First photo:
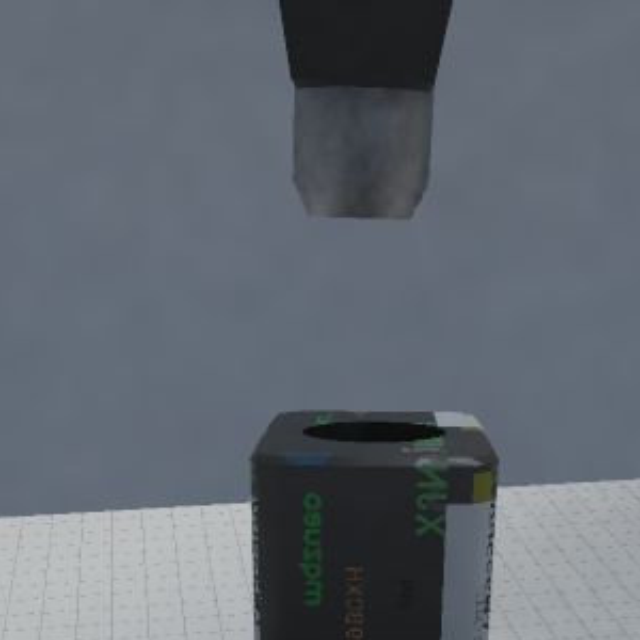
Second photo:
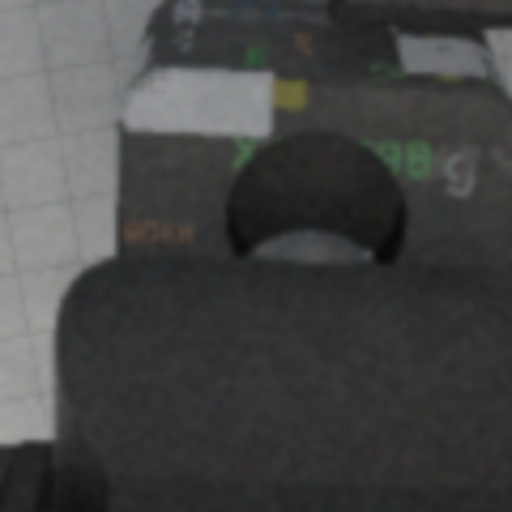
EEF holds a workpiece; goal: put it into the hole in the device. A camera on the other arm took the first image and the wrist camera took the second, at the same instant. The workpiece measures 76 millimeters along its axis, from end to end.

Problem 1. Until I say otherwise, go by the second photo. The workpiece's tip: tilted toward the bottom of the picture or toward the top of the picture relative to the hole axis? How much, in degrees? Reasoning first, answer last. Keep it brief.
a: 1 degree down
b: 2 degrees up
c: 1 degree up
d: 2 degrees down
Tip at [307, 308]
50 mm back along its center line: [326, 471]
If it were straight, that would be at [312, 490]
The difference has a component of 18.5 px toward the top of the picture
At about 12.48 px/mm, that's 18.5 / 12.48 = 1.5 mm
Its rear end leans asin(1.5 / 50) = 2° that way, so its tip points toward the bottom of the picture
So: d
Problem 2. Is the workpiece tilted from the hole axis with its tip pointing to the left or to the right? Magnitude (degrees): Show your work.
Tip at [307, 308]
50 mm back along its center line: [326, 471]
If it were straight, that would be at [312, 490]
The difference has a component of 14.1 px to the right
At about 13.27 px/mm, that's 14.1 / 13.27 = 1.1 mm
Its rear end leans asin(1.1 / 50) = 1° that way, so its tip points to the left
So: Left, 1 degree
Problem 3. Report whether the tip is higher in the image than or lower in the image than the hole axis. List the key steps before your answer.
Tip at [307, 308], hole at [316, 220]
Gap along the axis ≈ 25.4 mm
Pushed straight in, it lands at [305, 241]
Its miss has a component of 20.9 px toward the bottom of the picture
Scale that way ≈ 9.4 px/mm
Offset = 20.9 / 9.4 = 2.2 mm
So: Lower
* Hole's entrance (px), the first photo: [374, 431]
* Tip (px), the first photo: [359, 217]
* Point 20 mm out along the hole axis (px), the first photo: [376, 265]
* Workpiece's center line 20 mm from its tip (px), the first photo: [366, 28]
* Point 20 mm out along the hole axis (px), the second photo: [318, 270]
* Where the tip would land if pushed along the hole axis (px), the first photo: [356, 430]
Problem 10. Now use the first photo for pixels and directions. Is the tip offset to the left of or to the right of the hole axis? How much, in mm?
Left, 2.3 mm
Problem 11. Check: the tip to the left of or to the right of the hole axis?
Left
